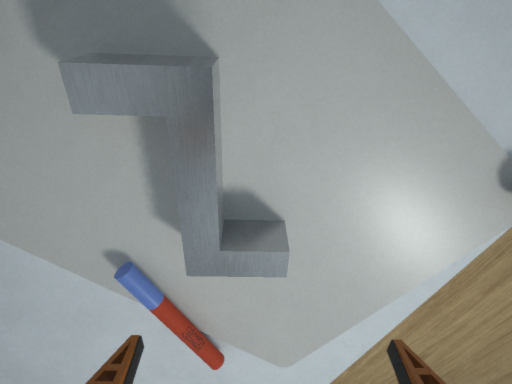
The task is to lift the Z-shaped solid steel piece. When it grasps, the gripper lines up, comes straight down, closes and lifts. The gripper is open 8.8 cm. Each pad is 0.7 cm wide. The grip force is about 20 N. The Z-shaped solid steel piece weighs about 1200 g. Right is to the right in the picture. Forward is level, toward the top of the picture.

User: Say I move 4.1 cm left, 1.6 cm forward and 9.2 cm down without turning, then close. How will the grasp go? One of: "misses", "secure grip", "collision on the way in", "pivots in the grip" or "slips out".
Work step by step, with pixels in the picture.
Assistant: Open fingertips: (117, 177) and (266, 182)
Their height above the table: 1.7 cm
Way in: clear.
The fingers overlap it by 1.6 cm from their tips.
Width at the pads: 2.2 cm
Once gripped, the pads press on it head-on.
Weight: about 1200 g
Center of mass: (200, 178), 0.1 cm horizontally from the middle of where it's gripped
The pads can hold that.
Answer: secure grip
